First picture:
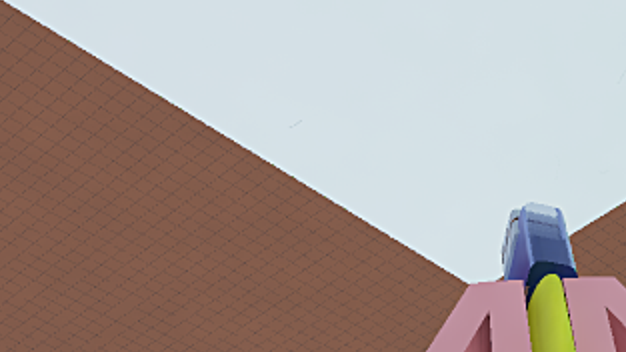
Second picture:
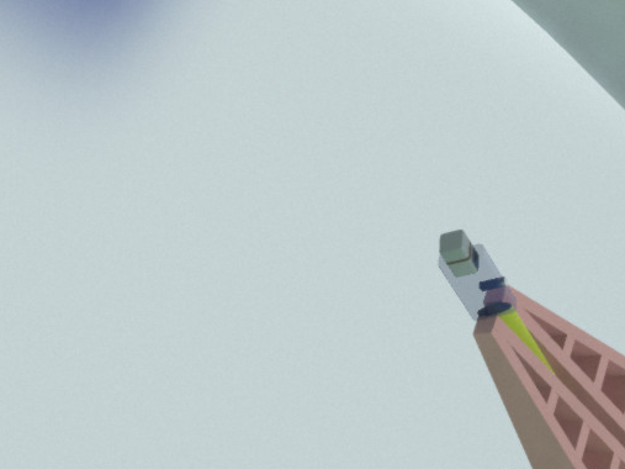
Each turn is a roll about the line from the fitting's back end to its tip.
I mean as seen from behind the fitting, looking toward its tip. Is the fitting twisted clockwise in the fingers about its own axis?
Yes
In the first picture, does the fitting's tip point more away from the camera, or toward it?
Away
